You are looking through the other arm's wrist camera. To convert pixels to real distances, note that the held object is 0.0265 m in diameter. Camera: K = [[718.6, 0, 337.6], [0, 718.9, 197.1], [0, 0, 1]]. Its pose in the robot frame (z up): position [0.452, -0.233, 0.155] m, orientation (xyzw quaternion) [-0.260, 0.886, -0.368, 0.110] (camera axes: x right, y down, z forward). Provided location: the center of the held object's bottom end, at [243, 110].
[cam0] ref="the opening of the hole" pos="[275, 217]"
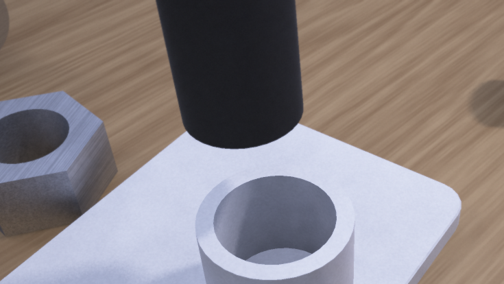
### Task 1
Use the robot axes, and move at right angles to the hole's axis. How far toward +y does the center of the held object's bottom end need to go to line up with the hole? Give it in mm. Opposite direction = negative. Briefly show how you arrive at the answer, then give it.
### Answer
Move to the right ≈ 4.6 mm, along [-0.75, -0.66, 0.00]
Move further from the camera ≈ -12.6 mm, along [0.66, -0.75, 0.00]
y: 4.6 × -0.66 + -12.6 × -0.75 = 6.4 mm
So: 6.4
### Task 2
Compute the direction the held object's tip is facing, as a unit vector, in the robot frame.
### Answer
[-0.04, 0.01, -1.00]
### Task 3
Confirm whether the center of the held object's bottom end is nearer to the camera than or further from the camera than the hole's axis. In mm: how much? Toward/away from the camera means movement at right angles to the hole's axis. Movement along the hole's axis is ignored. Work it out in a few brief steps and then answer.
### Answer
Tip at [243, 110], hole at [275, 217]
Gap along the axis ≈ 21.4 mm
Pushed straight in, it lands at [251, 182]
Its miss has a component of 37.8 px further from the camera
Scale that way ≈ 3.01 px/mm
Offset = 37.8 / 3.01 = 12.6 mm
So: further, 12.6 mm
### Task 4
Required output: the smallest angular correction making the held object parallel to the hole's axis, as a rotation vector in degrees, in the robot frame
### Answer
[-1, -2, 0]
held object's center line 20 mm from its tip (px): [231, 29]
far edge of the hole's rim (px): [270, 176]
